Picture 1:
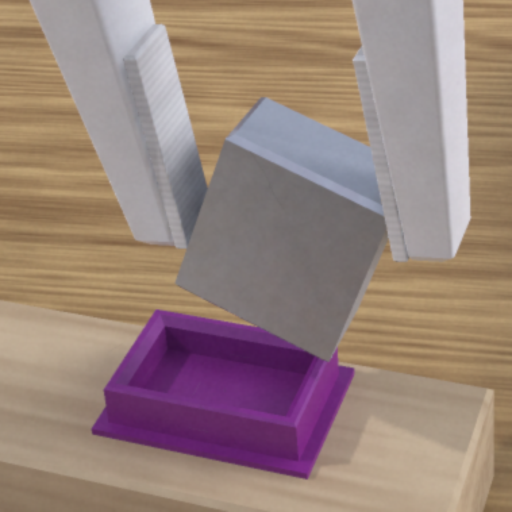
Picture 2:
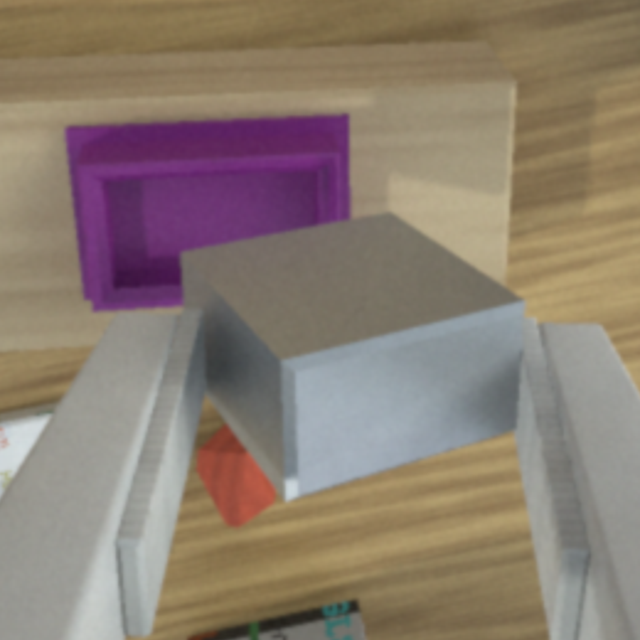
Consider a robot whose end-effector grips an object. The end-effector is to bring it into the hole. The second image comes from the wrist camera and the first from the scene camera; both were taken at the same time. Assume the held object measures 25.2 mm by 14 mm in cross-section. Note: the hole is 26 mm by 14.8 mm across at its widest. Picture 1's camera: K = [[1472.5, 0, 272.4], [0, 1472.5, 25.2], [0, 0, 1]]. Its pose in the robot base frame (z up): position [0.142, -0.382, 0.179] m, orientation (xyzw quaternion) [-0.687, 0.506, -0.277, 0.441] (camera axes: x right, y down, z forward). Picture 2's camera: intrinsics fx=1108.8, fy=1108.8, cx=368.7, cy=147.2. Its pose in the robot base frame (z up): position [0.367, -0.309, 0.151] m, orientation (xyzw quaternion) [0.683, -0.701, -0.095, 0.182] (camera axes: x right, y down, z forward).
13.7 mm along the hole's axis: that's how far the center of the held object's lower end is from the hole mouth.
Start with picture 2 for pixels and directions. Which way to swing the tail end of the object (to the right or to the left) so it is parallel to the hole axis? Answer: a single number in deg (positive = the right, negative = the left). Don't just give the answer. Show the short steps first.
Leading end at [288, 286]
20 mm back along its center line: [371, 362]
If it were straight, that would be at [301, 389]
The difference has a component of 71.9 px to the right
At about 10.3 px/mm, that's 71.9 / 10.3 = 7.0 mm
Its tail end leans asin(7.0 / 20) = 20° that way, so its leading end points to the left
Answer: -20
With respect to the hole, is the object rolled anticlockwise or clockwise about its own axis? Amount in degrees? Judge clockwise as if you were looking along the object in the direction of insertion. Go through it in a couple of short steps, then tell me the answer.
Across its leading end, its midline runs from [189, 307] to [380, 266]
Matched to the hole, that would run from [189, 309] to [380, 264]
So it's rolled about 1° clockwise
Answer: 1° clockwise
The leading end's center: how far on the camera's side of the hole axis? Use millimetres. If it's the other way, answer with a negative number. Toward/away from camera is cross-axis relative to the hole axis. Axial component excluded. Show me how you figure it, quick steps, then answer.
Picture 2: leading end at [288, 286], hole at [214, 234]
Picture 1: leading end at [266, 301], hole at [221, 363]
Let g be the gap along the axis, d the offset away from picture 2's camera, and s the offset to the right in picture 2
s ≈ 8.4 mm
In picture 2 it looks 5.8 mm out along the axis: 0.45 g + 0.89 d - 0.06 s = 5.8
In picture 1 it looks 8.2 mm out along the axis: 0.77 g - 0.58 d - 0.27 s = 8.2
Solving: g = 13.7 mm, d = 0.2 mm
Answer: -0.2
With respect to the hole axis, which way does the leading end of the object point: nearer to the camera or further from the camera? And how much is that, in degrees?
5° further
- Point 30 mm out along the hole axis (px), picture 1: [204, 202]
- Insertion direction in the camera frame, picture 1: [0.07, 0.89, 0.46]
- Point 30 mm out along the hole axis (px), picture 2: [213, 373]
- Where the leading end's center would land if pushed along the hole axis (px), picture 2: [282, 231]
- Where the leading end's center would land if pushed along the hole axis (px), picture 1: [272, 372]
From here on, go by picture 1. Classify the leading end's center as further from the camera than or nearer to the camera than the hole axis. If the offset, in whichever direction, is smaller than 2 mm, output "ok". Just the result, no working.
Nearer
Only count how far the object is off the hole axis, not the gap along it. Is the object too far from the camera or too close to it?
Too close to the camera, by 3.4 mm.
